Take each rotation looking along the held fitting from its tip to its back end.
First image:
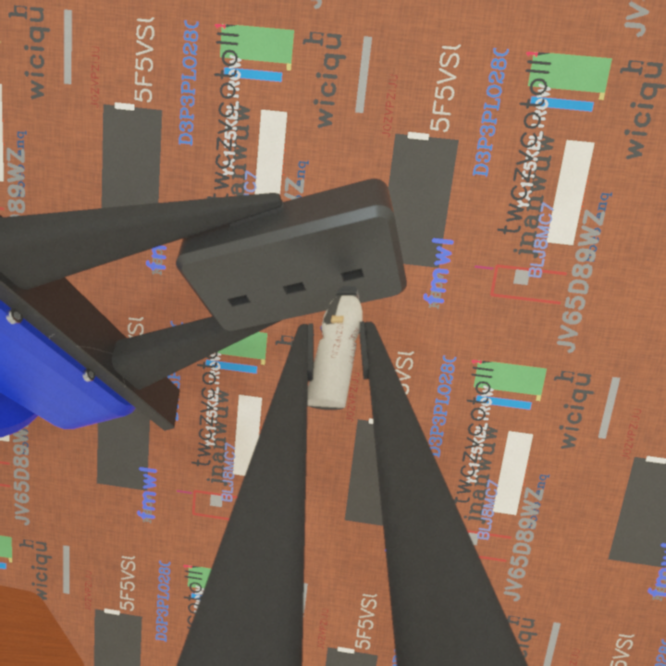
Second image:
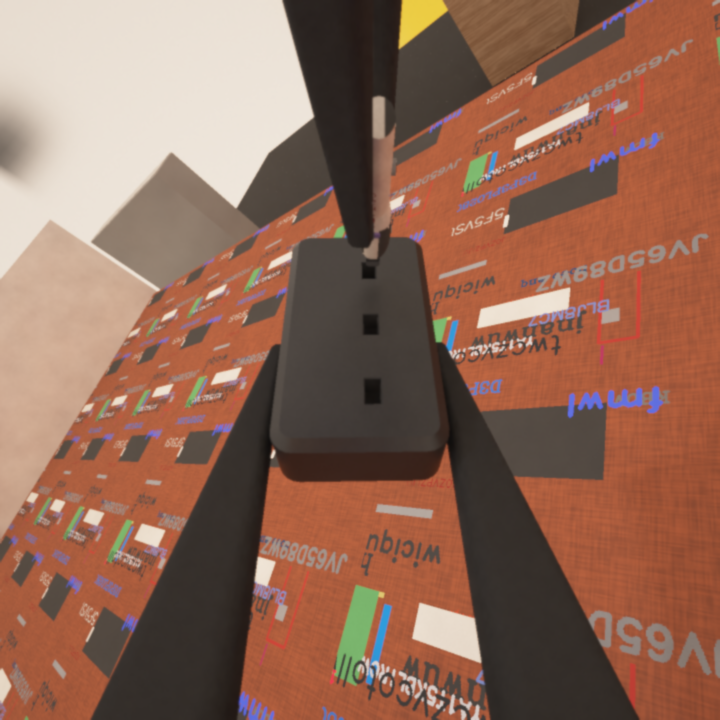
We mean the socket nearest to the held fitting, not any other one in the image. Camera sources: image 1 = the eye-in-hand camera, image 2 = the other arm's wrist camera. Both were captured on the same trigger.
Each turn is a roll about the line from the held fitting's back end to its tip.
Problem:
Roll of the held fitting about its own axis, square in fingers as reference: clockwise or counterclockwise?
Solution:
Clockwise
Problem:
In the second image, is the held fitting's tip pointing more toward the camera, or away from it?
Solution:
Away
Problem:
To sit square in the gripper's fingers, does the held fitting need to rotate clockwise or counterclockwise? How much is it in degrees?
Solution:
Counterclockwise, 11.6 degrees
